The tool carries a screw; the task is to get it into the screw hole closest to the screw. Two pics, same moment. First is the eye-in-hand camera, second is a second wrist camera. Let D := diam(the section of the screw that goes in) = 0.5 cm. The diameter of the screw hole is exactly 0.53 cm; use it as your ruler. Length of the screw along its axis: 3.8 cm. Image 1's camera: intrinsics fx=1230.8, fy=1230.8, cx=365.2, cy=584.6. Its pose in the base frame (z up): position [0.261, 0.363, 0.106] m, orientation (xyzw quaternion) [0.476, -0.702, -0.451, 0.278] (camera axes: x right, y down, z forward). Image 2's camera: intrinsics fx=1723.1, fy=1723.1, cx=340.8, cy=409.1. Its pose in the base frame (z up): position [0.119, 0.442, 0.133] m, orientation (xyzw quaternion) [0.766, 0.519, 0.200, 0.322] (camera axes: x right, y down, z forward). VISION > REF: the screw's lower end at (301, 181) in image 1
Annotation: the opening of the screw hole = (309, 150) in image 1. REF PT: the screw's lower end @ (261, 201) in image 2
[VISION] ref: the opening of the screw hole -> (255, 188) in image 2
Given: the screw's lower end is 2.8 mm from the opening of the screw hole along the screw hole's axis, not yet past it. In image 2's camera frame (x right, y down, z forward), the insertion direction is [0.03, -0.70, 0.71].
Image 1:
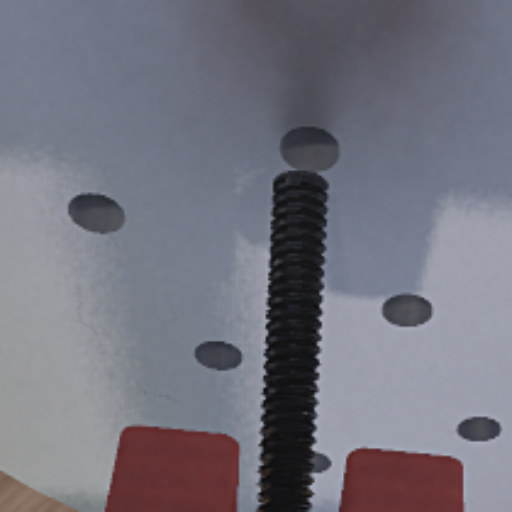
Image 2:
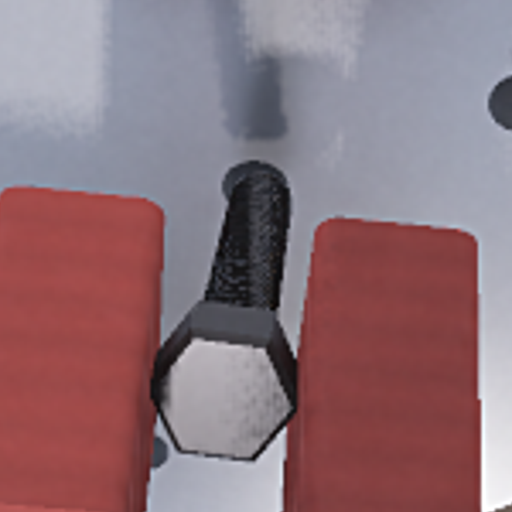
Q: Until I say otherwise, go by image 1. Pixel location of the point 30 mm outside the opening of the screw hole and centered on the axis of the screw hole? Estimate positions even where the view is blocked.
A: (286, 443)
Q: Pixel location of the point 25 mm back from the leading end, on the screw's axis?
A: (286, 467)
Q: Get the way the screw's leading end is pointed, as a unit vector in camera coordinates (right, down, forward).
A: [0.04, -1.00, 0.09]
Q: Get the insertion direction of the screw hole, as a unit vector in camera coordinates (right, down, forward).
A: [0.04, -0.90, 0.44]
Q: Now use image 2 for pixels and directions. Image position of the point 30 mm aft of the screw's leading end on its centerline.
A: (233, 344)
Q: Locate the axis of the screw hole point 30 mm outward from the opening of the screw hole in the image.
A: (226, 465)
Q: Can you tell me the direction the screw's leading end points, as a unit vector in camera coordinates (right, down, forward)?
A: [0.01, -0.40, 0.92]
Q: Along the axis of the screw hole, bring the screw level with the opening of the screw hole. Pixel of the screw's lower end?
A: (263, 179)
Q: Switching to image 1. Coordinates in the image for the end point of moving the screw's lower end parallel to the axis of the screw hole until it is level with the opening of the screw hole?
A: (303, 157)
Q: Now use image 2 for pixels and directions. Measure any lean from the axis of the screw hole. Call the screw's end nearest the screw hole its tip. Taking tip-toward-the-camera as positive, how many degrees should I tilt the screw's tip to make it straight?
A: 20.9 degrees
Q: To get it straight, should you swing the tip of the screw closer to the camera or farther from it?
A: closer
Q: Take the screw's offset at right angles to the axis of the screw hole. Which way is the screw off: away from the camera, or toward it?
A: toward
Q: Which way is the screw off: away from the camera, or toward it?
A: toward
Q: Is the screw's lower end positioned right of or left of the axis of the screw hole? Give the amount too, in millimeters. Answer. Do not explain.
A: Right, 0.5 mm
